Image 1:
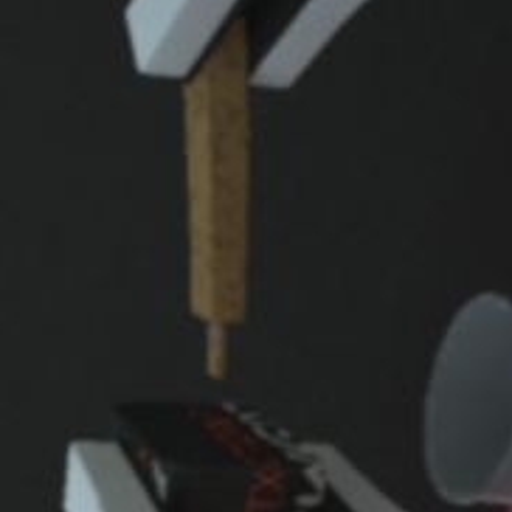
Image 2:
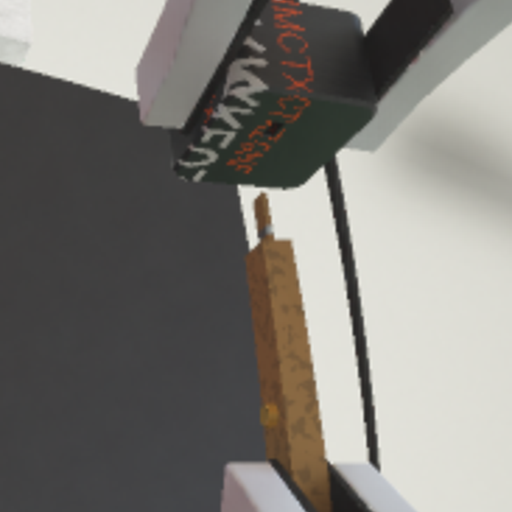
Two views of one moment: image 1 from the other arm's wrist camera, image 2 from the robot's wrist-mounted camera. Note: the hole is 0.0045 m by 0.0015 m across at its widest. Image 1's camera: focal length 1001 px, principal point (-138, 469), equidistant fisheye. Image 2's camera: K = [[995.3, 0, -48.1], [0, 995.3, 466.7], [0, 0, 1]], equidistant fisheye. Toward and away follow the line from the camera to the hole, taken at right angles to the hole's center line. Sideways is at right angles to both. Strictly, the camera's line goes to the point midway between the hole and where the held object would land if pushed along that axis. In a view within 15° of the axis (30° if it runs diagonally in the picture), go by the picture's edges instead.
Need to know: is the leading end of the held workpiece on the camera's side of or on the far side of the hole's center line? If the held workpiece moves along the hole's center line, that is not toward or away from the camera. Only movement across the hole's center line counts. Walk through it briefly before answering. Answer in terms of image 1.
Image 1: tip at (216, 375), hole at (237, 442)
Image 2: tip at (259, 197), hole at (273, 129)
Let g be the gap along the axis, d the offset away from image 1's camera, and s the offset to the right in image 1
s ≈ -3.9 mm
In image 1 it looks 8.9 mm out along the axis: 0.96 g + 0.27 d = 8.9
In image 2 it looks -3.3 mm across the axis (right is positive): -0.74 d - 0.67 s = -3.3
Solving: g = 7.0 mm, d = 8.0 mm
Answer: Far side
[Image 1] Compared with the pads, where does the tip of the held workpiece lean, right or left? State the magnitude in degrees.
Right, 4 degrees
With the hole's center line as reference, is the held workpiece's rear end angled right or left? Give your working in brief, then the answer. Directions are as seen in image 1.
Tip at (216, 375)
30 mm back along its center line: (216, 160)
If it were straight, that would be at (230, 160)
The difference has a component of 13.4 px left
At about 7.3 px/mm, that's 13.4 / 7.3 = 1.8 mm
Its rear end leans asin(1.8 / 30) = 3° that way, so its tip points right
Answer: Left
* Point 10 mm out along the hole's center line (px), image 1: (245, 369)
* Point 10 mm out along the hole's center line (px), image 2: (280, 191)
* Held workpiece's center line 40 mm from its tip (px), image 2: (295, 458)
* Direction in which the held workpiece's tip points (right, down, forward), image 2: [-0.07, -0.99, 0.14]
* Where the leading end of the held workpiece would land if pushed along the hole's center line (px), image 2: (254, 155)
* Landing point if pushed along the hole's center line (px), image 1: (211, 423)
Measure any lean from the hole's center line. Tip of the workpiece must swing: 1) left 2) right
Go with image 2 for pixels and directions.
2
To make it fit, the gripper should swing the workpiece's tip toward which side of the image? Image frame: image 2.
Right
